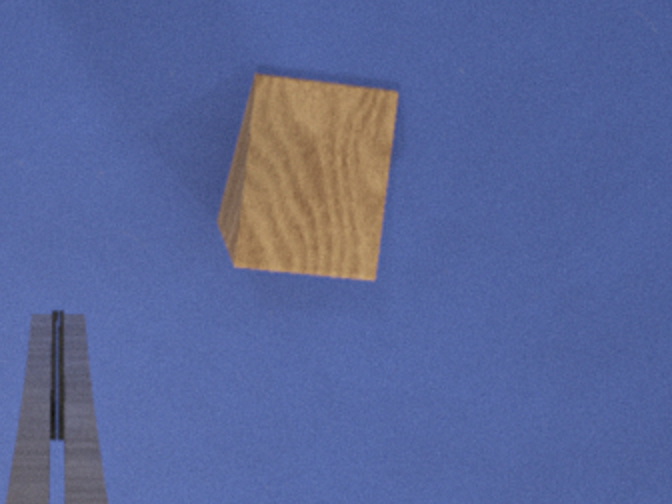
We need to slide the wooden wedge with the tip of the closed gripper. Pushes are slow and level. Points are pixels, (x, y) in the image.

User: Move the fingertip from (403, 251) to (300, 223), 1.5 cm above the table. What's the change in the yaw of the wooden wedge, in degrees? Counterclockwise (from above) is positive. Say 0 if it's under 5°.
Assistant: -18
